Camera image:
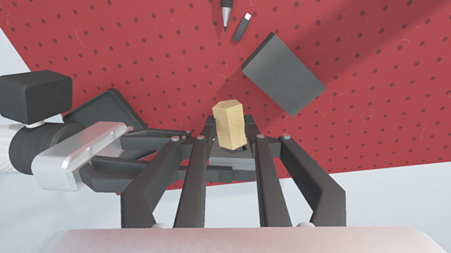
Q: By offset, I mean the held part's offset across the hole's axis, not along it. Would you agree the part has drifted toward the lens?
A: Yes
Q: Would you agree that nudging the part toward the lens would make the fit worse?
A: Yes
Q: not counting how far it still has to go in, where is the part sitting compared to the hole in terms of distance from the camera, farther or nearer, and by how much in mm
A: nearer, 4 mm
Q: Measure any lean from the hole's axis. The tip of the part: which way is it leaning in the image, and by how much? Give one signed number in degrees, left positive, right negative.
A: -8°
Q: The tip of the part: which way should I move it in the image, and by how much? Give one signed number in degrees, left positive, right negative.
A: 8°
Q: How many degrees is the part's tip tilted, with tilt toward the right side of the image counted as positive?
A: 8°
